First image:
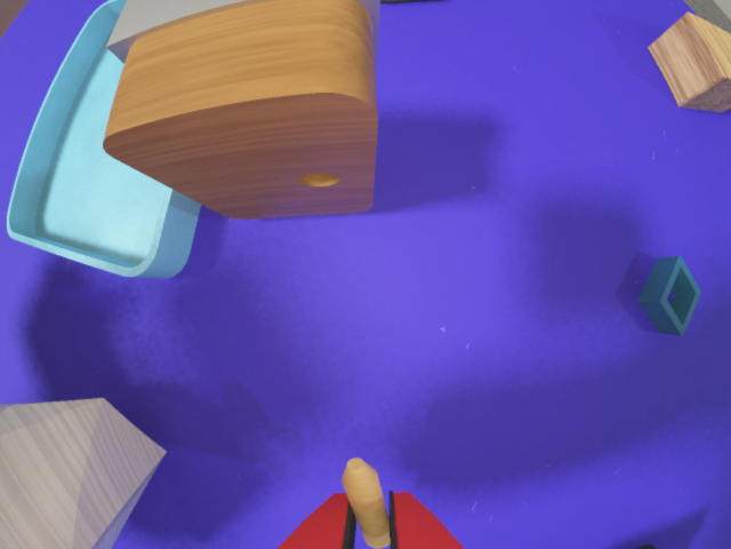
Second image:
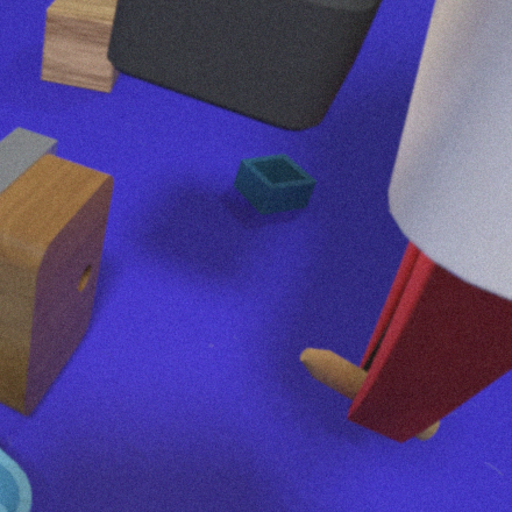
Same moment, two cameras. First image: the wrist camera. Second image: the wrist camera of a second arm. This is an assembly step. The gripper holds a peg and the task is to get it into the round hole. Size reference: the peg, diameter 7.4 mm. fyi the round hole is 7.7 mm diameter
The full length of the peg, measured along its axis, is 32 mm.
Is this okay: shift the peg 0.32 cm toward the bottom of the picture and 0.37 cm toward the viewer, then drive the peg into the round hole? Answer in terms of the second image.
No. Tilt the peg's tail end 8 degrees toward the top of the picture and 19 degrees toward the viewer, pivoting on its tip. Then make that move, and guide it straight in.
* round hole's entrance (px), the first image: (318,180)
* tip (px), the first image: (355,464)
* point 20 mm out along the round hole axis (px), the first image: (320,288)
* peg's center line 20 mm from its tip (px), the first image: (371,514)
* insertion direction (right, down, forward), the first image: [-0.03, -1.00, 0.04]
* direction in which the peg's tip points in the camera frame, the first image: [-0.17, -0.95, -0.28]
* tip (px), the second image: (304,354)
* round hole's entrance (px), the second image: (84,277)
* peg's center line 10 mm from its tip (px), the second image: (342,376)
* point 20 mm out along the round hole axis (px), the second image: (157,308)
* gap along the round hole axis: 5.47 cm
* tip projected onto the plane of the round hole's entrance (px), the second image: (92,268)
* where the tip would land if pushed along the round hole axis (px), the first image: (344,179)
